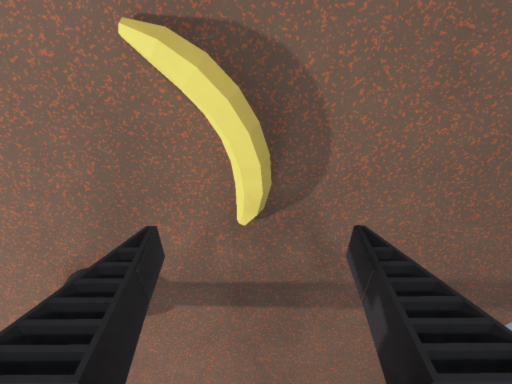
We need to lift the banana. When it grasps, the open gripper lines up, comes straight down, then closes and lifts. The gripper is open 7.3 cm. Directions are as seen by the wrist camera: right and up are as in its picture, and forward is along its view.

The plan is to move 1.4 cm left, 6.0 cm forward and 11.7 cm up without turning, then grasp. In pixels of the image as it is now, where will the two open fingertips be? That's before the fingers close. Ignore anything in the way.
[170, 28] and [292, 28]

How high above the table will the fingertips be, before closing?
0.2 cm

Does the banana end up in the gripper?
No

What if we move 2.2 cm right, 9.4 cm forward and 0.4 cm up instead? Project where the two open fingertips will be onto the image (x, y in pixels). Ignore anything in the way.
[234, 213] and [336, 213]

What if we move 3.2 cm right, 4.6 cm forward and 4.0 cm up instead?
[248, 154] and [380, 154]

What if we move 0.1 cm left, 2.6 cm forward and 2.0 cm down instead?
[176, 274] and [329, 274]

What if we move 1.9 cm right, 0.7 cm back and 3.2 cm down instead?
[208, 332] and [409, 331]

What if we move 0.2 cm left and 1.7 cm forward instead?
[170, 235] and [333, 234]

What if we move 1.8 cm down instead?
[161, 289] and [349, 288]

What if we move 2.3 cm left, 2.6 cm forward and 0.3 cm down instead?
[132, 238] and [284, 237]

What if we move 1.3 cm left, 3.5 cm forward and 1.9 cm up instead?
[157, 193] and [301, 192]
